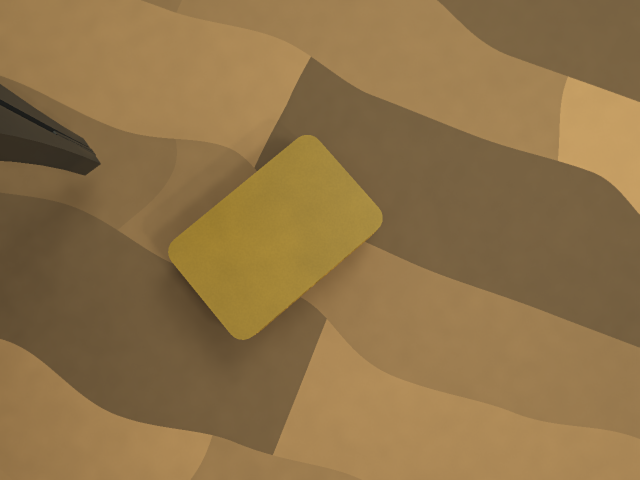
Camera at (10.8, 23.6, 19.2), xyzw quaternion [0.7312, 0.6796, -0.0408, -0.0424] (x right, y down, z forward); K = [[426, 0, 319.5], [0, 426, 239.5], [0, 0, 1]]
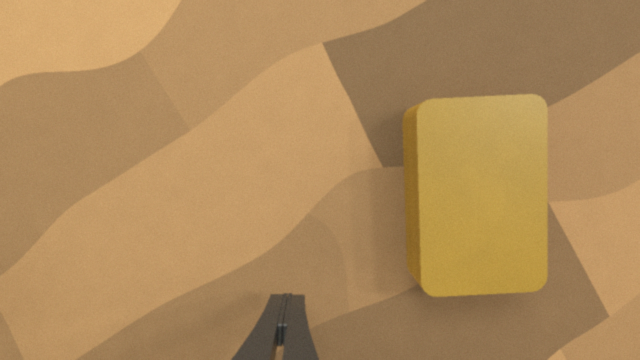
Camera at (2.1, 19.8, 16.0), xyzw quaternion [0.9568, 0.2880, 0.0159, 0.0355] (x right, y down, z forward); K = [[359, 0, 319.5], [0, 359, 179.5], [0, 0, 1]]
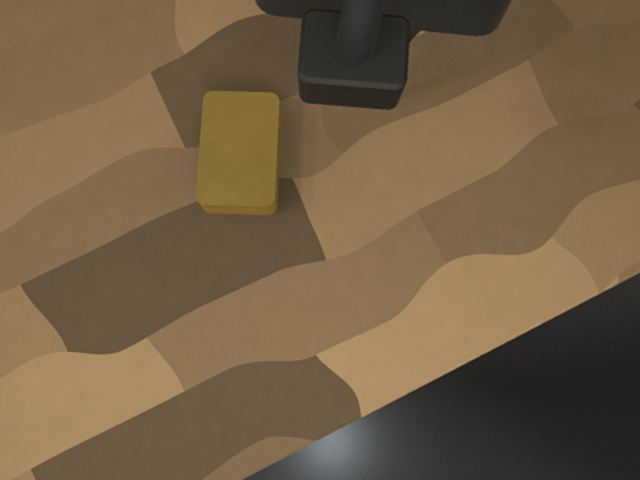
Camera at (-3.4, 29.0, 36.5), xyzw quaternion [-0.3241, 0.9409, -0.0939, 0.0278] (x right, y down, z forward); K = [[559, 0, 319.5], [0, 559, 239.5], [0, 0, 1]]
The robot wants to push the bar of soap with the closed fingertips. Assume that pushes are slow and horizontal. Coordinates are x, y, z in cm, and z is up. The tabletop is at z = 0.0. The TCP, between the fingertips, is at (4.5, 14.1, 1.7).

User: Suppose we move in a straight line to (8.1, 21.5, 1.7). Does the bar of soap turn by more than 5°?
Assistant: No.

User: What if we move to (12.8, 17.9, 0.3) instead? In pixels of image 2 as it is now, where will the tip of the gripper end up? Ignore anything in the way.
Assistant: (489, 318)

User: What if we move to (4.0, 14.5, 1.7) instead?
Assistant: (283, 287)
